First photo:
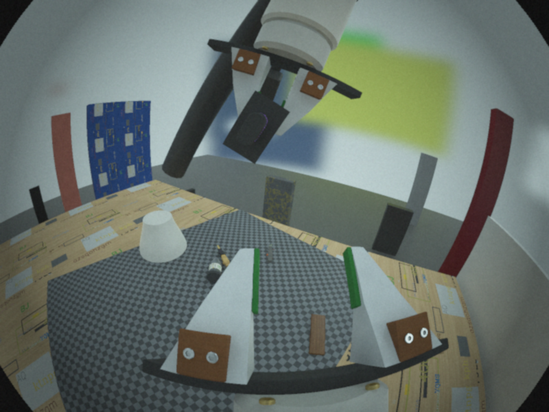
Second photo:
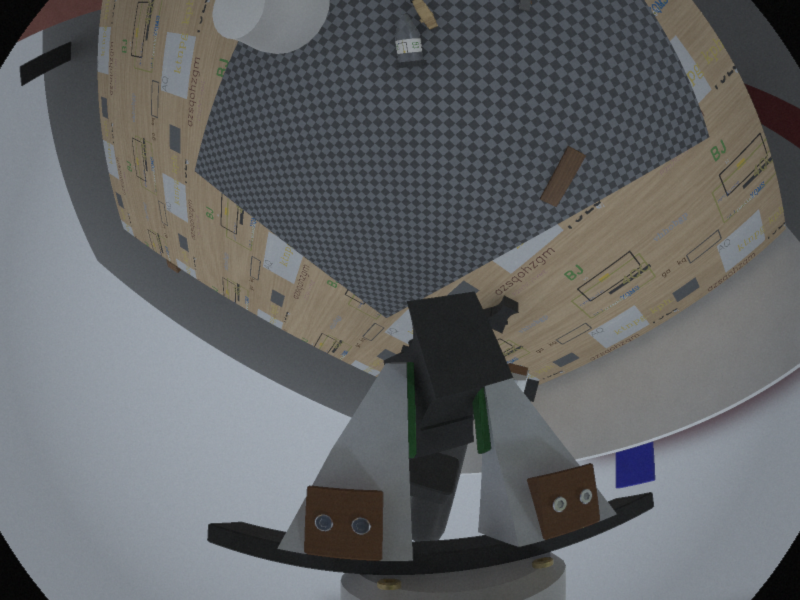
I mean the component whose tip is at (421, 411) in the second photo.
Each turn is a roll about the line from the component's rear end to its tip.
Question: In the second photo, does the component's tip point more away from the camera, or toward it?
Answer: away
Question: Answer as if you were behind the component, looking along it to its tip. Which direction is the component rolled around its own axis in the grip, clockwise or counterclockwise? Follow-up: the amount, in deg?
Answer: counterclockwise, 13°
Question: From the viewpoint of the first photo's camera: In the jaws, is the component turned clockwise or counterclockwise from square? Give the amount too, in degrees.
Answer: clockwise, 13°
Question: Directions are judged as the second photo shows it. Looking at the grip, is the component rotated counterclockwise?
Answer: yes
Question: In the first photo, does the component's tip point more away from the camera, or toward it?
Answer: toward
